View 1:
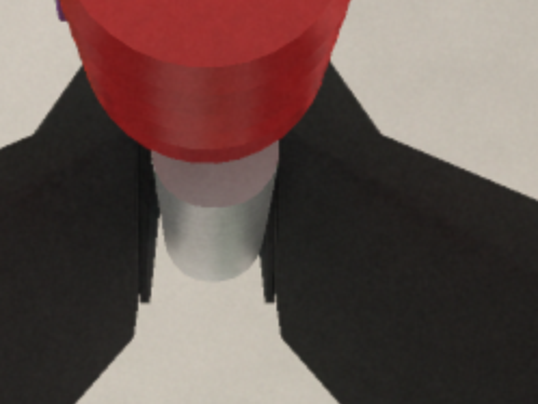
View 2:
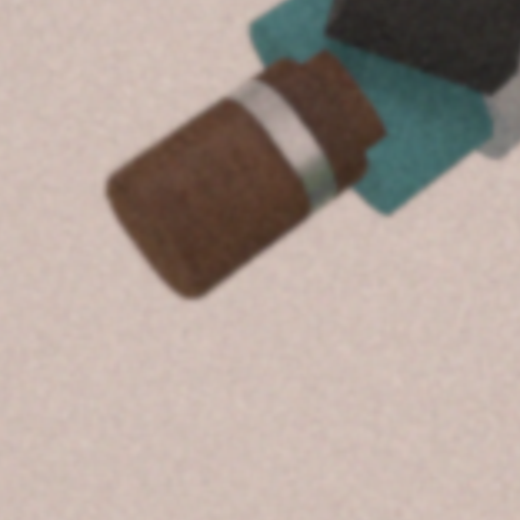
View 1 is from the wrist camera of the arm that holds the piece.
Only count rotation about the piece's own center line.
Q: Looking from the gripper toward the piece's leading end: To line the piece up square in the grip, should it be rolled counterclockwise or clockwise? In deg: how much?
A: clockwise, 5°
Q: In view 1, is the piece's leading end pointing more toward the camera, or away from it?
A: away
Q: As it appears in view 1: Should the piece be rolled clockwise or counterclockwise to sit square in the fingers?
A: clockwise
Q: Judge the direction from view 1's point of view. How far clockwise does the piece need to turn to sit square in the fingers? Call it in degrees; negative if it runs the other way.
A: 5
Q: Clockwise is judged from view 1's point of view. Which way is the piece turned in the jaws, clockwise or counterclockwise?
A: counterclockwise
